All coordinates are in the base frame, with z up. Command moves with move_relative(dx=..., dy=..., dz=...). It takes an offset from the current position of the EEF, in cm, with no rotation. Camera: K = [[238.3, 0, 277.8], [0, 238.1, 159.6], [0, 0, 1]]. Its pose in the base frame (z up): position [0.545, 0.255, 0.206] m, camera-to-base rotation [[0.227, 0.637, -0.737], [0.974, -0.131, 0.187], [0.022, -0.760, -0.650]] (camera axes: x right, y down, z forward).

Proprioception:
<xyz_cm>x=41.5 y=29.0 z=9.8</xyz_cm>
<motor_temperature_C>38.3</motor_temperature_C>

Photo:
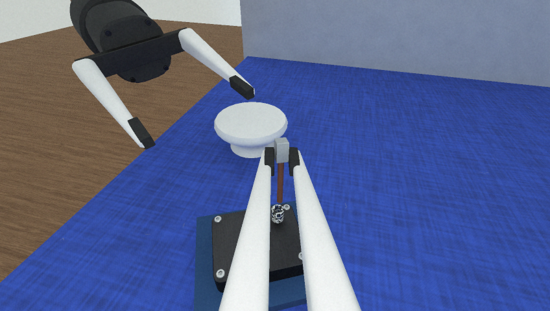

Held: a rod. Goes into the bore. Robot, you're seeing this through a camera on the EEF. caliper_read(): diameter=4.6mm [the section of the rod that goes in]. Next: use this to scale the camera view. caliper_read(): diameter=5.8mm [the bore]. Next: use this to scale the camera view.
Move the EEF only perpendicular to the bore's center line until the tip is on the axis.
move_relative(dx=-0.2, dy=-0.1, dz=0.0)

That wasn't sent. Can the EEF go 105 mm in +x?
move_relative(dx=10.5, dy=0.0, dz=0.0)
